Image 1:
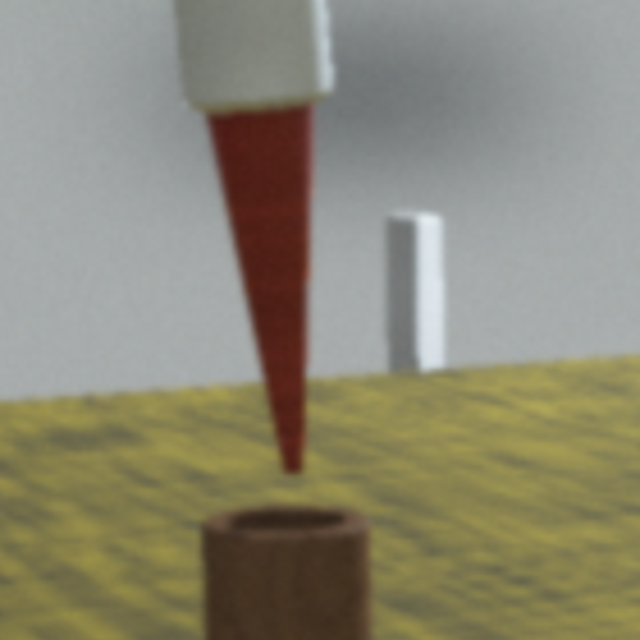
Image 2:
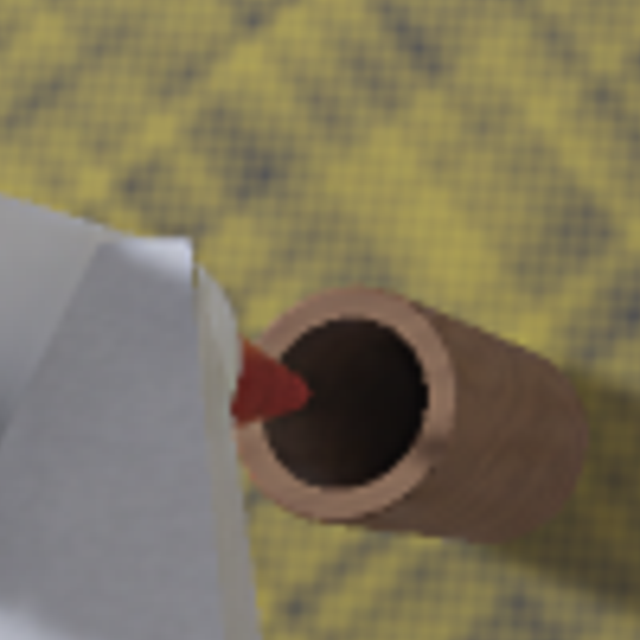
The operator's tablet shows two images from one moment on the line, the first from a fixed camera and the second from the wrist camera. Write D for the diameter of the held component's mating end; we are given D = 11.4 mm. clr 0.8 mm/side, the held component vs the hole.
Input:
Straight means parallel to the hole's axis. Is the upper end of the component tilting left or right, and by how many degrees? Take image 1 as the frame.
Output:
Left, 4.0 degrees
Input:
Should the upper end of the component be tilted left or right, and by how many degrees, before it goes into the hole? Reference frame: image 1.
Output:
Right, 4.0 degrees
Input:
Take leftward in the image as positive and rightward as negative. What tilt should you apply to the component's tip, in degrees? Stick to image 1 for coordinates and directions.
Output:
4.0°
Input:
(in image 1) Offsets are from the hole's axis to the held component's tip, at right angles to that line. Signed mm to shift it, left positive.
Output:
1.0 mm
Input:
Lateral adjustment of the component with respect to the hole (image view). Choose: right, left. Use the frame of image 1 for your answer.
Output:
Left
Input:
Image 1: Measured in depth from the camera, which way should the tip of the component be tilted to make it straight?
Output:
Toward the camera
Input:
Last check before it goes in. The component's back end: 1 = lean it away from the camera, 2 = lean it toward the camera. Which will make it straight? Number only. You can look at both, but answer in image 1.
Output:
1
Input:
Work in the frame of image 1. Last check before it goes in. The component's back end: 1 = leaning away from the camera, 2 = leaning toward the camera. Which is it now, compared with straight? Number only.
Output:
2
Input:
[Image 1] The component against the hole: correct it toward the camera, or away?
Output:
toward the camera
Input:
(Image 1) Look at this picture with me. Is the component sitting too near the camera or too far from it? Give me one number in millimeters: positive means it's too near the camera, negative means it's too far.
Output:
-2.1 mm
